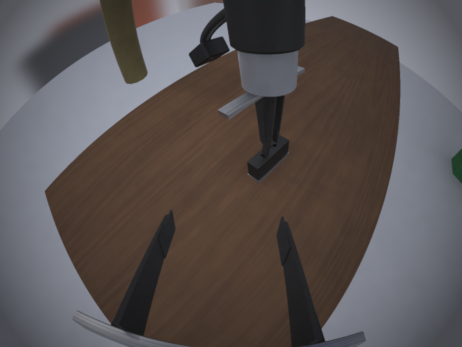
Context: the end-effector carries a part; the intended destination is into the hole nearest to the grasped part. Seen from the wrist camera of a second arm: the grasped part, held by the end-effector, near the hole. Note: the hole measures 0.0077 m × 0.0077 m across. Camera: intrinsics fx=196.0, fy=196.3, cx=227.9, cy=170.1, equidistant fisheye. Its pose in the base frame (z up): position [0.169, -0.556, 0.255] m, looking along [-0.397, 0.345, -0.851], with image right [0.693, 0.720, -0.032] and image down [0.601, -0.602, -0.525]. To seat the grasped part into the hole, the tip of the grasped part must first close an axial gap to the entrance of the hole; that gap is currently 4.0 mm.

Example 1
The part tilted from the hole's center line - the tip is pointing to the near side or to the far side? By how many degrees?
Hard to tell from this view: probably between 41 degrees to the near side and 6 degrees to the near side. A closer look or another angle would help.
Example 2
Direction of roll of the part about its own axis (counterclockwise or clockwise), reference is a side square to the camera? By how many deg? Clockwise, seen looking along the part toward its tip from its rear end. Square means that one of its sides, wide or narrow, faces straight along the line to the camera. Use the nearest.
Can't tell exactly from this view: probably between 86 degrees clockwise and 24 degrees clockwise. A closer look or another angle would help.
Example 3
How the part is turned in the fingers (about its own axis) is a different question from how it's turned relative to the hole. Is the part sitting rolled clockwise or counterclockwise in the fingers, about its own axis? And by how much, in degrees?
Unclear from this view: somewhere between 17 degrees clockwise and 44 degrees counterclockwise. A closer look or another angle would help.
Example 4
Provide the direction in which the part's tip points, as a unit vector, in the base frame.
[0.18, -0.23, -0.96]
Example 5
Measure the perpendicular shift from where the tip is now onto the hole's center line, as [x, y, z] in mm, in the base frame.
[-3.1, 1.2, -0.5]
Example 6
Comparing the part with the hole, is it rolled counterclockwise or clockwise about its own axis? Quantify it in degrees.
Unclear from this view: probably between 43 degrees clockwise and 19 degrees counterclockwise. I'd look again from closer, or from another side.
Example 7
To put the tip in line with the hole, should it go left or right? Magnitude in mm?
left, 1.6 mm
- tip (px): (265, 154)
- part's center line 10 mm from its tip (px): (266, 148)
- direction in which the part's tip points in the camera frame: [-0.01, 0.75, 0.66]
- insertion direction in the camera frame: [0.15, 0.62, 0.77]
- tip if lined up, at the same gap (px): (264, 152)
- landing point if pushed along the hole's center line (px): (265, 156)
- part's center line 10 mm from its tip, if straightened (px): (265, 149)
